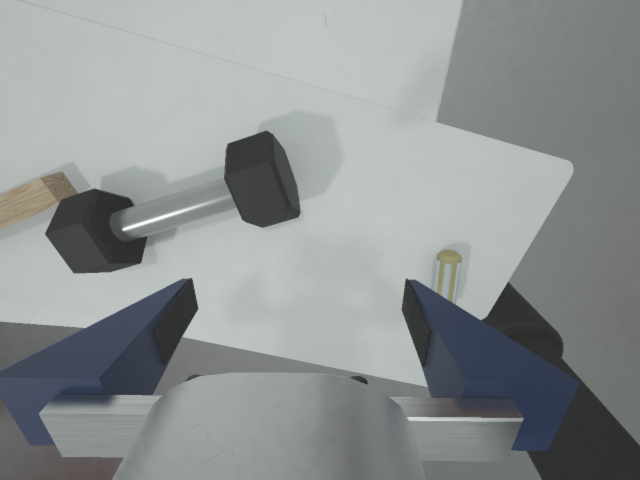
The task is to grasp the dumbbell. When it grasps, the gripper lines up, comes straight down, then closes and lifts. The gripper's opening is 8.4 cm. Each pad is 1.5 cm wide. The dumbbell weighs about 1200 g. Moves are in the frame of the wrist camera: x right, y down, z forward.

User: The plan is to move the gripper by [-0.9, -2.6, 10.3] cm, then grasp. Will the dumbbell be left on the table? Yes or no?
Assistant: Yes
